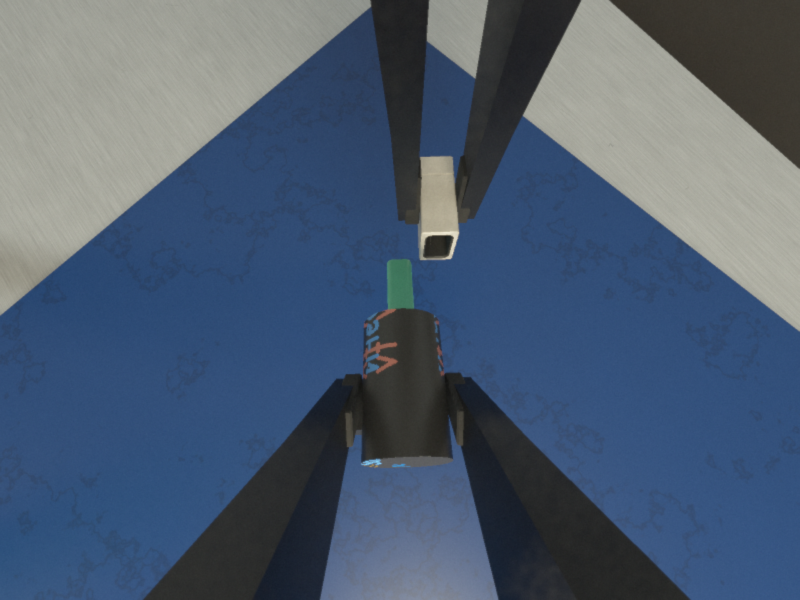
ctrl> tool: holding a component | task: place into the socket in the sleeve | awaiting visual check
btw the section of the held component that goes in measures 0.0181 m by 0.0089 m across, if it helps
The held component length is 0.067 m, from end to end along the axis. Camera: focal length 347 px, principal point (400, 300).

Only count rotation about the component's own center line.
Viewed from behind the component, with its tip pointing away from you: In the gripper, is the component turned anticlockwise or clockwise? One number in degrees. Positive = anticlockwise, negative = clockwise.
0
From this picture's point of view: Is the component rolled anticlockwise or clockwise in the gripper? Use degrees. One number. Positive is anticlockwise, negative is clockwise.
0
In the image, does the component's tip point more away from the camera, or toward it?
away
